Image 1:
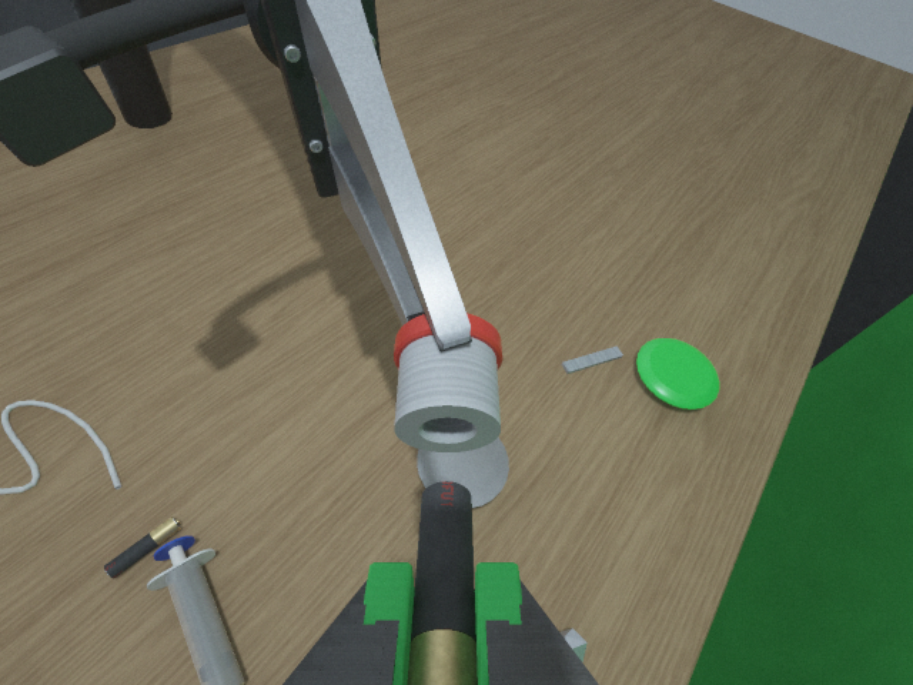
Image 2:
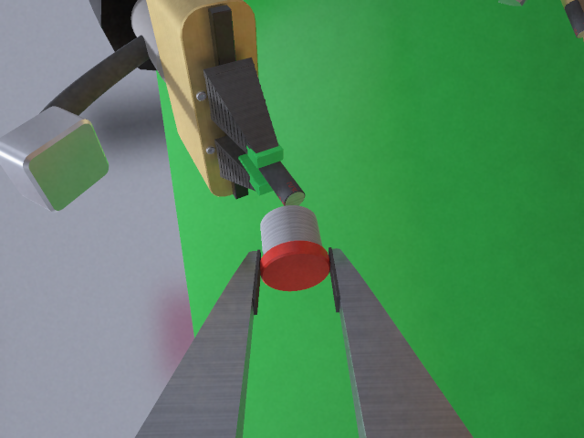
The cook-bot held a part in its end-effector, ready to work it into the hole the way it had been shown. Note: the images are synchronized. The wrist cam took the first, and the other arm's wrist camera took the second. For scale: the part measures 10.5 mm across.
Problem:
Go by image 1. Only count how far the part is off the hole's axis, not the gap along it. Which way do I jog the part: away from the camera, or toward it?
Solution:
toward
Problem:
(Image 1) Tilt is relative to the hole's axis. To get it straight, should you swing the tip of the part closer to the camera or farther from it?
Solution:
closer
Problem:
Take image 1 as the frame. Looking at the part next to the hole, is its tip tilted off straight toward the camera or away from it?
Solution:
Its tip is tilted off away from the camera.
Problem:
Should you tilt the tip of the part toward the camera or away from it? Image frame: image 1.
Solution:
toward
